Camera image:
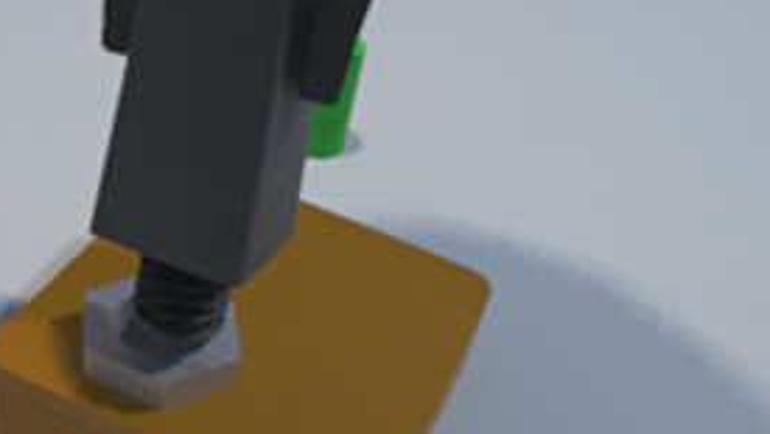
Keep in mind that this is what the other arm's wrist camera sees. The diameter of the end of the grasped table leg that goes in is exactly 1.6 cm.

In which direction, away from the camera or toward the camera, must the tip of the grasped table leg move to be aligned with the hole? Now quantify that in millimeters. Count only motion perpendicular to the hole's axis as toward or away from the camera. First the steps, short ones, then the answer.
Leading end at (176, 318), hole at (161, 324)
Gap along the axis ≈ 4.9 mm
Pushed straight in, it lands at (172, 340)
Its miss has a component of 14.5 px toward the camera
Scale that way ≈ 3.75 px/mm
Offset = 14.5 / 3.75 = 3.9 mm
Answer: away, 3.9 mm
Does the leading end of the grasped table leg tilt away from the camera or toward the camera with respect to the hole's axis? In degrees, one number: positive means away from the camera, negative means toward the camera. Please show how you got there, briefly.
If it were straight, the grasped table leg would be seen about 51° from end-on
It's seen about 60° from end-on
Its top leans 60 - 51 = 9° away from the camera, so its leading end points toward the camera
Answer: -9
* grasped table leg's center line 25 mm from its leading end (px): (204, 180)
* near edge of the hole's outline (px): (156, 356)
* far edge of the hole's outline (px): (167, 293)
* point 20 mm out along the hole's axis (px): (177, 228)
